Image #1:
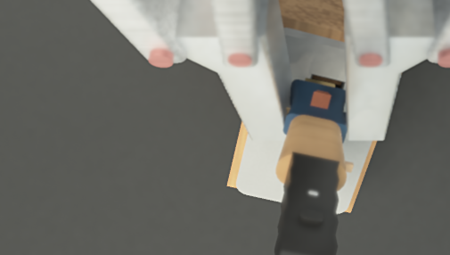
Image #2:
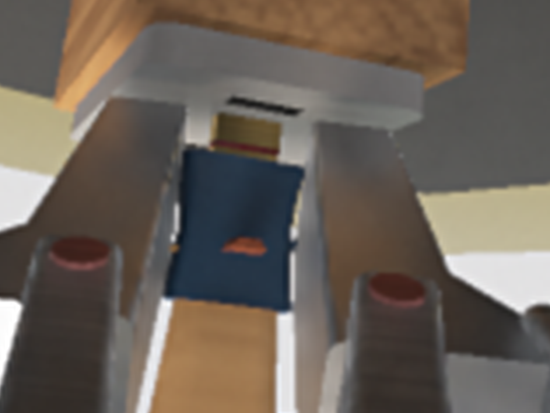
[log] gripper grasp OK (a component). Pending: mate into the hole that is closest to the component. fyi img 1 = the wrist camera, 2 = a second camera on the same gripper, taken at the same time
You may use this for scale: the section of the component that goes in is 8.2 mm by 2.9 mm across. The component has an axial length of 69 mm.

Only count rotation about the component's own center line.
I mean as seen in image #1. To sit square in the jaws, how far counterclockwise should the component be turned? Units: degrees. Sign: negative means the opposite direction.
14
